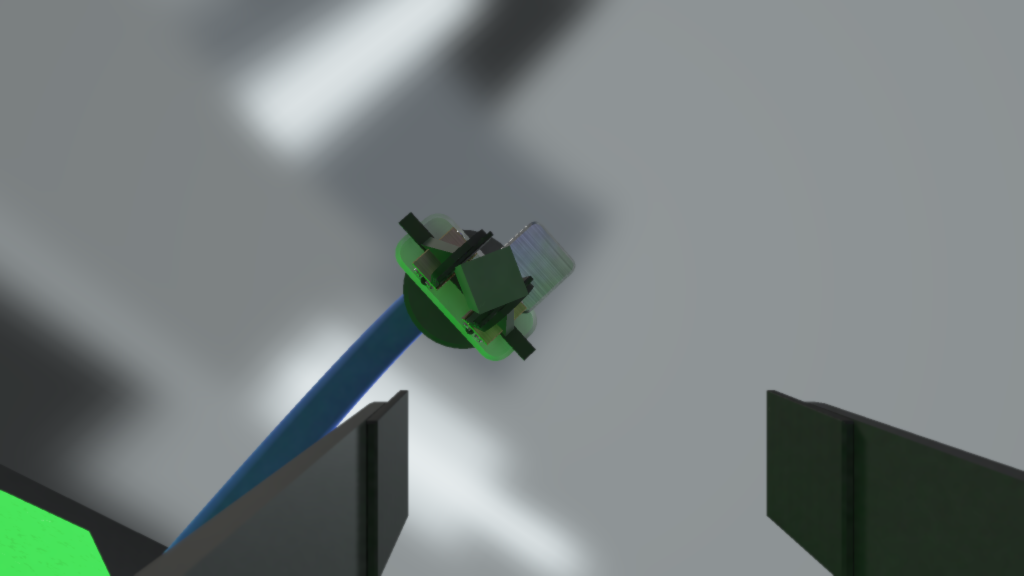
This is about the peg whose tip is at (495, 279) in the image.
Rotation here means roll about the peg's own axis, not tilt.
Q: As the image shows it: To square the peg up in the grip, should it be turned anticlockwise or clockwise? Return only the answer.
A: Anticlockwise
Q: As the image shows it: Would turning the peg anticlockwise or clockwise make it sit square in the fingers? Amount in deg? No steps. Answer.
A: 21 degrees anticlockwise
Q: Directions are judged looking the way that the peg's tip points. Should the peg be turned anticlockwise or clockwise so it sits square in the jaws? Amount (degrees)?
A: 21 degrees clockwise
